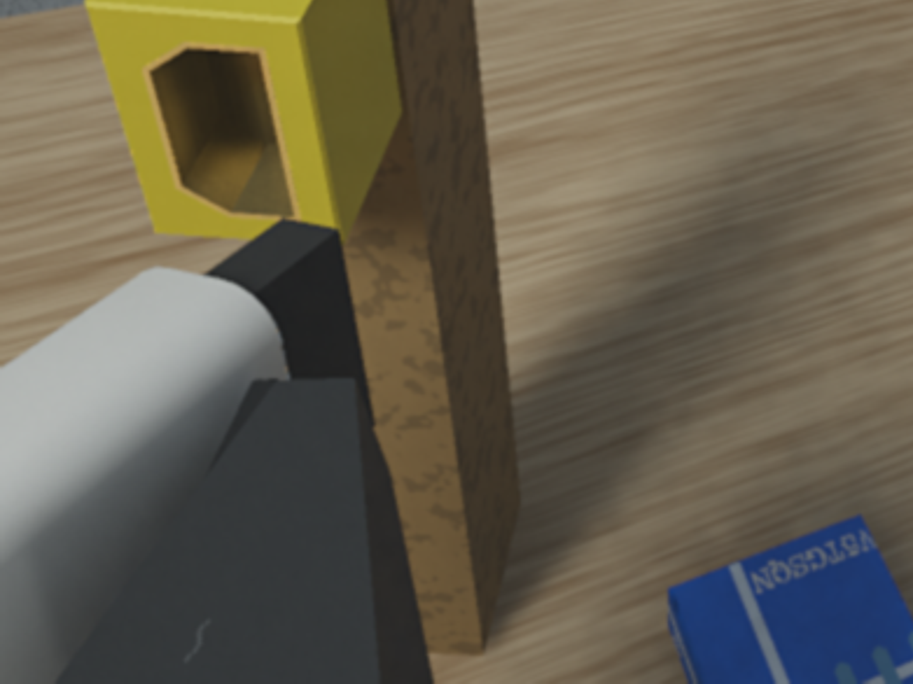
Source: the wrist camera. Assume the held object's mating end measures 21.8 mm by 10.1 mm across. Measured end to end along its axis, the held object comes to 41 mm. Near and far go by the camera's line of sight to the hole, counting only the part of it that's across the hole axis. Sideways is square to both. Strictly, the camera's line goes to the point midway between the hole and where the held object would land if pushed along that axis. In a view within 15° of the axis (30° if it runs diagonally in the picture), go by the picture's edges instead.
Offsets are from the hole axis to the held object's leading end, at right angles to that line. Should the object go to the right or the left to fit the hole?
It should go to the left.

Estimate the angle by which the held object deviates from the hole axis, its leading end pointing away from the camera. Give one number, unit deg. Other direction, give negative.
1

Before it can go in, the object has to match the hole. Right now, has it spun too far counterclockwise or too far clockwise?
counterclockwise

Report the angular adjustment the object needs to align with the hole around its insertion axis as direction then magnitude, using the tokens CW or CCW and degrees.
CW 9

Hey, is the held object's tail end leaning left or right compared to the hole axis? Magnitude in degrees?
Left, 23°

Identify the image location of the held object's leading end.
(314, 318)

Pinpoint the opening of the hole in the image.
(222, 134)

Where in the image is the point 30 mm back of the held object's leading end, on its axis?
(27, 557)

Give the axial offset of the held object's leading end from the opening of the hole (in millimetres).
17.8 mm

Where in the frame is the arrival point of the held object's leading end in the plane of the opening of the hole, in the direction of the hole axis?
(373, 181)

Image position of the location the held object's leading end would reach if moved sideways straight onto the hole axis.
(143, 271)

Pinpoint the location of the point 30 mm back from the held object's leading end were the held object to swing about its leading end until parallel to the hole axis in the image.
(177, 636)
